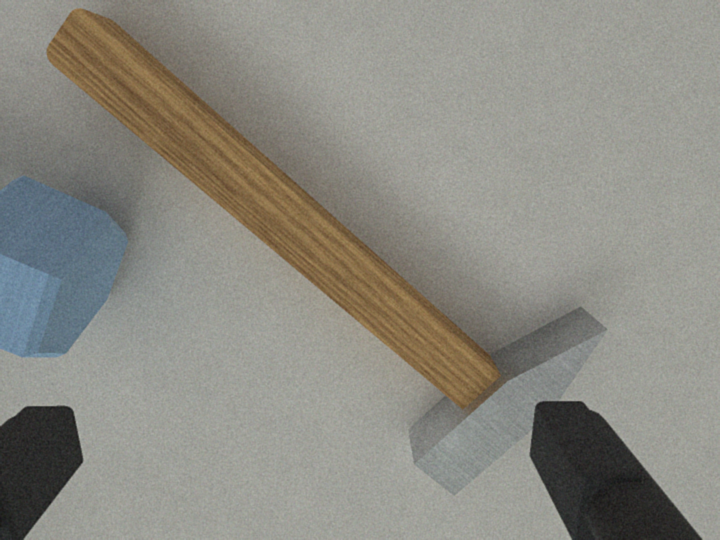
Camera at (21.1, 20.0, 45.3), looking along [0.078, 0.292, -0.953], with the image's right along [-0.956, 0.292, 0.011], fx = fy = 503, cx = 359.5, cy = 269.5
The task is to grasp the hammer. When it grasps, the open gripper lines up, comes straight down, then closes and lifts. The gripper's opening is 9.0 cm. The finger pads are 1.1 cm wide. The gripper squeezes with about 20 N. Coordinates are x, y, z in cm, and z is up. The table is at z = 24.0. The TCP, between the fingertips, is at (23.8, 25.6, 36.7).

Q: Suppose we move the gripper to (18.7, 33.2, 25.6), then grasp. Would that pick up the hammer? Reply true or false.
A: true
